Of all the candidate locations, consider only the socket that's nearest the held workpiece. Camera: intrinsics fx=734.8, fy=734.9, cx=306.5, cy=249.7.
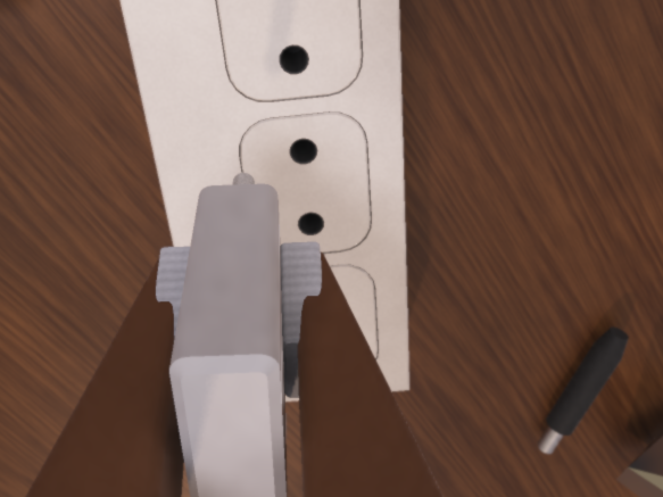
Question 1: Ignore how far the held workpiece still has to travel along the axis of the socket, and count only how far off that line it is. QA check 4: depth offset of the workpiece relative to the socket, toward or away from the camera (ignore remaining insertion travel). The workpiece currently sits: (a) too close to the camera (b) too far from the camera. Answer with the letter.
a
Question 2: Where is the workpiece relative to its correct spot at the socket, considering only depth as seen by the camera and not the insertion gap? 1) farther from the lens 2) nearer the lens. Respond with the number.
2
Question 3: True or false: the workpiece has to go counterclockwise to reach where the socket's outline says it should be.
True.
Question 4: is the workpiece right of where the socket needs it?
no
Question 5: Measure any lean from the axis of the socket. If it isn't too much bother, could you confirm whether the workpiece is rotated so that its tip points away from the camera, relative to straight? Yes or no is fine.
No
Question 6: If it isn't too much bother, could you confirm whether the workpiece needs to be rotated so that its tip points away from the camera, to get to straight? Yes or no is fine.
Yes
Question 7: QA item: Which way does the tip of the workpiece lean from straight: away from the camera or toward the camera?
The tip leans 3.1° toward the camera.
